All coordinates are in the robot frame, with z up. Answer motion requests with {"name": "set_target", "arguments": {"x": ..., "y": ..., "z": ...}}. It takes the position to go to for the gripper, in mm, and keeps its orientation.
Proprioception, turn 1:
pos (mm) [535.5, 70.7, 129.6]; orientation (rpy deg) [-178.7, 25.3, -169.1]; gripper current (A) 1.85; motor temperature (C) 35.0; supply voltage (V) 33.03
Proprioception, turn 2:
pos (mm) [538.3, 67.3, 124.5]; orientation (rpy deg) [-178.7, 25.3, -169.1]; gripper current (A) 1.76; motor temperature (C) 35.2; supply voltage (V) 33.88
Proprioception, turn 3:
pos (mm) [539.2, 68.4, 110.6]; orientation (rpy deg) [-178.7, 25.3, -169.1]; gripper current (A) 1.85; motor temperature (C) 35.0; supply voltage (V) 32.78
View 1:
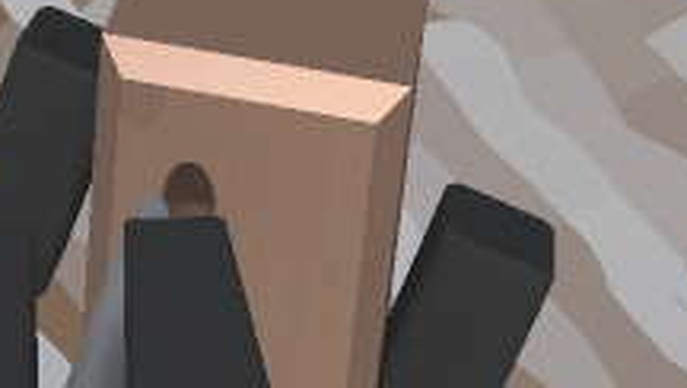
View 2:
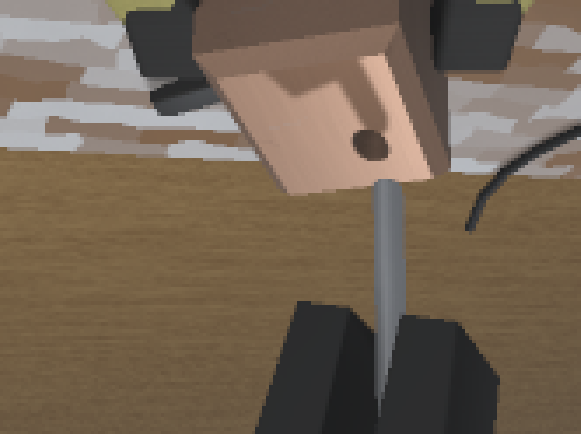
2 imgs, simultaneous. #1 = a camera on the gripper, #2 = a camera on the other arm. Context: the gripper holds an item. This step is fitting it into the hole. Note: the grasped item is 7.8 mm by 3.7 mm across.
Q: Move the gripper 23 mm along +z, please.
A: {"name": "set_target", "arguments": {"x": 539.2, "y": 68.4, "z": 133.6}}
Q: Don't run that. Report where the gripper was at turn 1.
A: [535.5, 70.7, 129.6]
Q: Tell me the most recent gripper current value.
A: 1.85 A
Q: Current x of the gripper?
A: 539.2 mm
